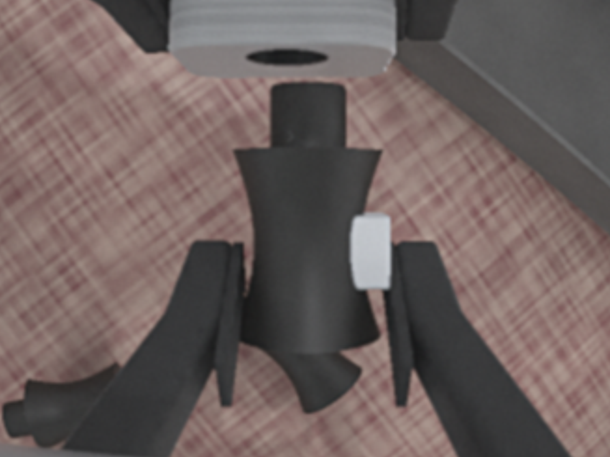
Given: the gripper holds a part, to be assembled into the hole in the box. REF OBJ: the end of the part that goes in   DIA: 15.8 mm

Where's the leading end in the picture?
x=308, y=85
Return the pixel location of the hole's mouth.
x=287, y=57
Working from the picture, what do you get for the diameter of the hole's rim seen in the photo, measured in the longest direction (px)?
78
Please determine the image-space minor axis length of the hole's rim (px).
17
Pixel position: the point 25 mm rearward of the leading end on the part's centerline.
x=307, y=208
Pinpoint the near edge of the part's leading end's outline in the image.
x=308, y=81
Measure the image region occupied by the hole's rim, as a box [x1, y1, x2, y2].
[248, 49, 325, 65]
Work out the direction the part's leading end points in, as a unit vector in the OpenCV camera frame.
[0.00, -1.00, -0.07]
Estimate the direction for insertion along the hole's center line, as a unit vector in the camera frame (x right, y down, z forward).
[0.00, -1.00, -0.02]
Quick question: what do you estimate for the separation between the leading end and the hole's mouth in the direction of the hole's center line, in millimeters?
6
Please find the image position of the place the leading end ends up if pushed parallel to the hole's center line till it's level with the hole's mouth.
x=308, y=57
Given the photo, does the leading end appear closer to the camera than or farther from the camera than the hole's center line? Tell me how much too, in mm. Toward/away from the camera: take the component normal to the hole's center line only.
0 mm
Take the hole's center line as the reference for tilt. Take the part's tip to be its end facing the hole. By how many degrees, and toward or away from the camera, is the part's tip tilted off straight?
3 degrees, toward the camera.
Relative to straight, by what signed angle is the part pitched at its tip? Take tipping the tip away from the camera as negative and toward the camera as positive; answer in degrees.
+3°
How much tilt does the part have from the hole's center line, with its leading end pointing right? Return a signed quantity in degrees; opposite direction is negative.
0
